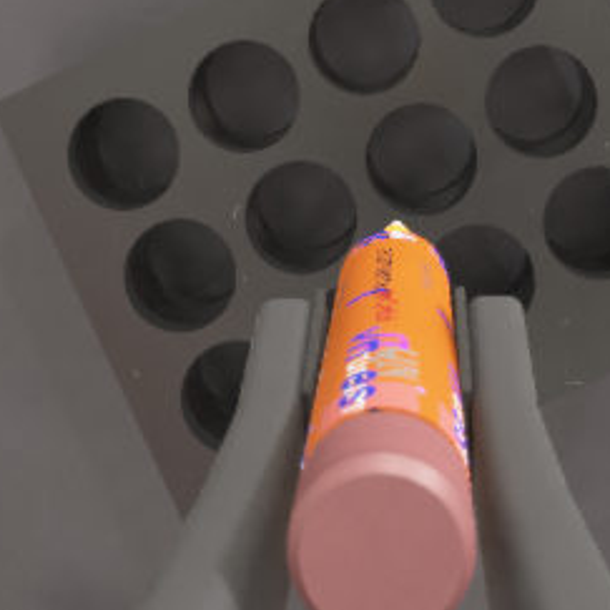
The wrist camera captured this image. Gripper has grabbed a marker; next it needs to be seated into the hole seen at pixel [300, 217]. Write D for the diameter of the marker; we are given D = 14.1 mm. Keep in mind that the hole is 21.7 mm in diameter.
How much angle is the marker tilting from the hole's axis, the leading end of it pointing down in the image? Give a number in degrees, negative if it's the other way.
-0.9
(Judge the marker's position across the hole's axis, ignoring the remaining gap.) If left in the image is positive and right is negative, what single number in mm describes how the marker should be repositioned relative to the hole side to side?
+18.7 mm
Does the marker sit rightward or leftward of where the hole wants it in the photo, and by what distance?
Rightward, 18.7 mm
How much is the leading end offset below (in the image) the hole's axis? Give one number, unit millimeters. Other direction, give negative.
-8.5
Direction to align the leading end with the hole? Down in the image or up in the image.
down
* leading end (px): (396, 225)
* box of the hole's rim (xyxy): [244, 160, 357, 274]
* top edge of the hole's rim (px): (301, 160)
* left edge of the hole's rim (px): (244, 217)
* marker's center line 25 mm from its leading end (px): (394, 275)
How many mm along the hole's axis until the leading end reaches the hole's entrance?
Unclear when looking along the axis: probably 26 to 50 mm. A look from the side would settle it.
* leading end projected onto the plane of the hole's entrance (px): (398, 172)
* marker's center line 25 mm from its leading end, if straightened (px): (395, 271)
